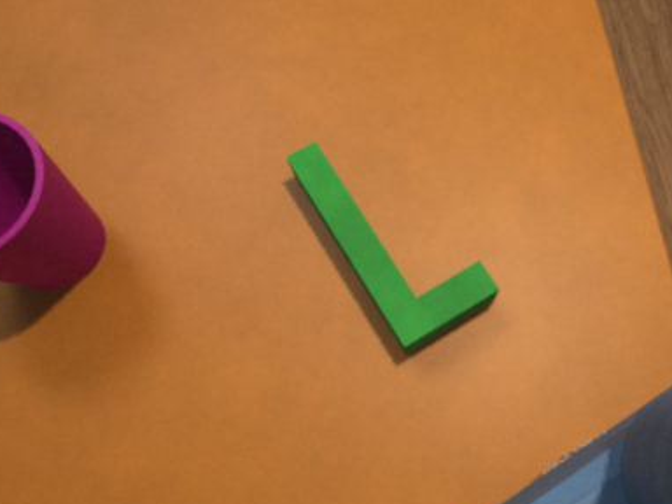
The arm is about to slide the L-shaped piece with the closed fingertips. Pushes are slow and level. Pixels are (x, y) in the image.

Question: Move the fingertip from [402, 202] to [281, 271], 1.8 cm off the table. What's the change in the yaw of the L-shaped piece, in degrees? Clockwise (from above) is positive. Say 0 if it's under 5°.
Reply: -46
